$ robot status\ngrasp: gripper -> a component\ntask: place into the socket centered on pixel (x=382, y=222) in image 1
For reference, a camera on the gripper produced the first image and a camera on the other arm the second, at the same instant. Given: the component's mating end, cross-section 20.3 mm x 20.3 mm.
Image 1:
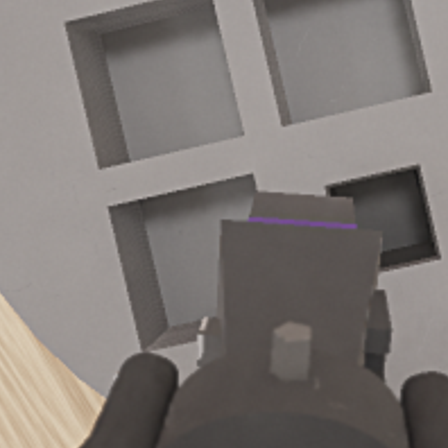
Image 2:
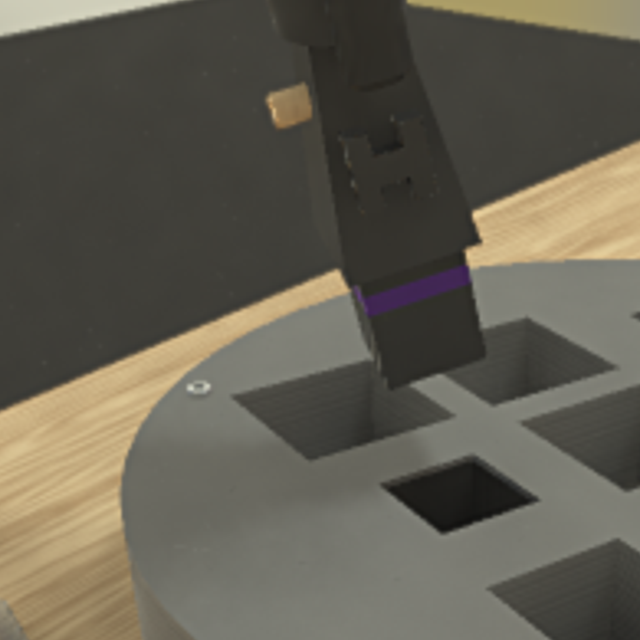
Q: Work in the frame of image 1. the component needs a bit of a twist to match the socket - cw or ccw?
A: ccw

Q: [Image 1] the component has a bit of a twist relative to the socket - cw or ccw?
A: cw

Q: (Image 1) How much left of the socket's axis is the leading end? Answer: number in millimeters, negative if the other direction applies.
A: +18

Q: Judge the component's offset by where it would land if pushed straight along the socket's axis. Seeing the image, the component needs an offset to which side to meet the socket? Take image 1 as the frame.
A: The right

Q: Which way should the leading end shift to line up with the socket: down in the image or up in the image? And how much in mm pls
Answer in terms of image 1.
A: up, 1 mm

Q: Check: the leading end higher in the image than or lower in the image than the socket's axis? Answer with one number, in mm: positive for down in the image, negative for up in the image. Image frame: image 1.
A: +1

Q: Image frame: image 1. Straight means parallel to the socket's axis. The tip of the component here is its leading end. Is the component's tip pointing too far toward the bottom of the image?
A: No

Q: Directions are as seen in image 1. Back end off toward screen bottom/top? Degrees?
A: Toward screen bottom, 14°
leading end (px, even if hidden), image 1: (301, 237)
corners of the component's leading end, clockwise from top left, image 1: (258, 191), (350, 198), (342, 282), (253, 276)
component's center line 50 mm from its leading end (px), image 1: (291, 360)
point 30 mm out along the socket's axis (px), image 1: (383, 240)
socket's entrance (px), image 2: (458, 492)
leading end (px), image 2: (424, 351)
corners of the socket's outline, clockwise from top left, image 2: (383, 484), (472, 456), (535, 499), (443, 531)
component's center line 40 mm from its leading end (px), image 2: (376, 159)
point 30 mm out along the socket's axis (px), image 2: (459, 350)
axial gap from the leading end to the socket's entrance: 23 mm
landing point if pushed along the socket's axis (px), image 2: (426, 453)
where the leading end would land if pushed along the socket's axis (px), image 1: (310, 224)
